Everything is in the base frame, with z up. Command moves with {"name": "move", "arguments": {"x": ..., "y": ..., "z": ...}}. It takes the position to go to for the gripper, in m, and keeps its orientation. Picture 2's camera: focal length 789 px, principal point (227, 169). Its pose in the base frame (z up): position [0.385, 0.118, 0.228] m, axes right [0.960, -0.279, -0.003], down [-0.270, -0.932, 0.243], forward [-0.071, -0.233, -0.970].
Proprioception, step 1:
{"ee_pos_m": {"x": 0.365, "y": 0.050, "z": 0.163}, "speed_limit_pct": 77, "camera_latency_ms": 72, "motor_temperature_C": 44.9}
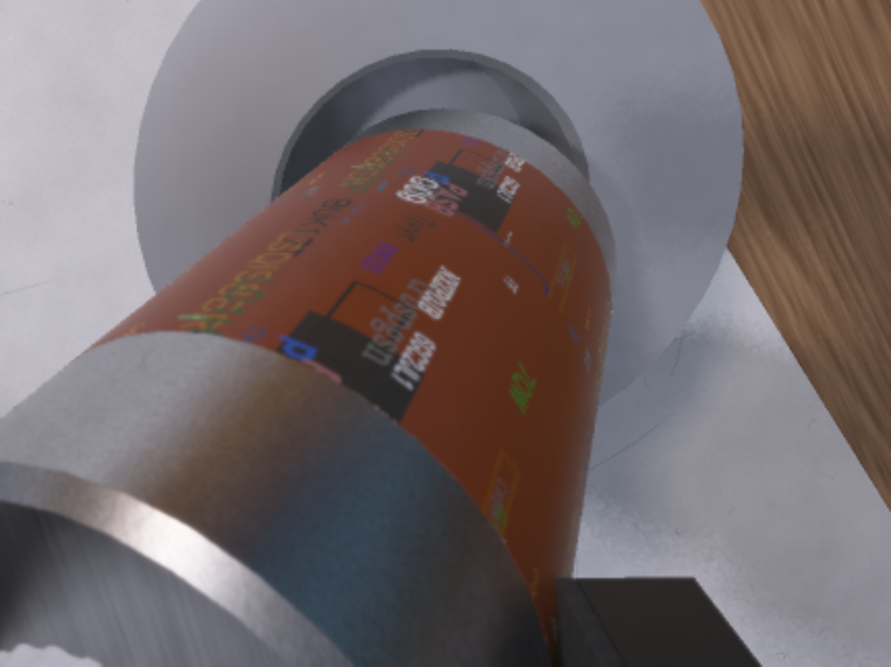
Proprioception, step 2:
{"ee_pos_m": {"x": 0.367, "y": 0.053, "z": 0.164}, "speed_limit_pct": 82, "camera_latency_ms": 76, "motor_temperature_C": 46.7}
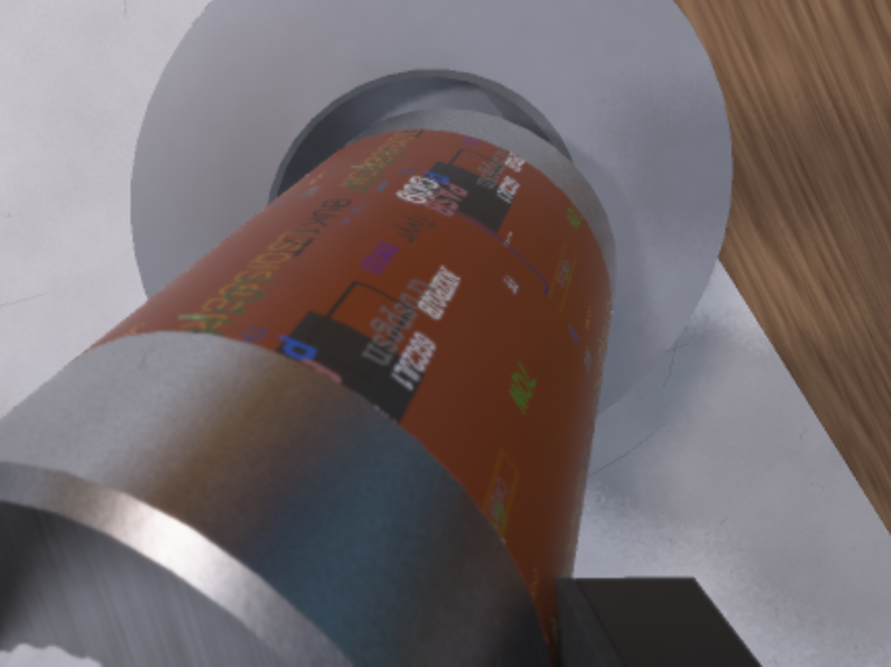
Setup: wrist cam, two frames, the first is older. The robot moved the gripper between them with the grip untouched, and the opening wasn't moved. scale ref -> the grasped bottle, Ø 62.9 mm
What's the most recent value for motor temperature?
46.7 C

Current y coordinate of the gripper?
0.053 m

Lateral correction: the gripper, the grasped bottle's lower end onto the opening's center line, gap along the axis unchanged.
{"name": "move", "arguments": {"x": 0.365, "y": 0.054, "z": 0.164}}

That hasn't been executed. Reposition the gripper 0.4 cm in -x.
{"name": "move", "arguments": {"x": 0.363, "y": 0.053, "z": 0.164}}

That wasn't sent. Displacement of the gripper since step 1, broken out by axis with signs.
{"x": 0.002, "y": 0.003, "z": 0.001}
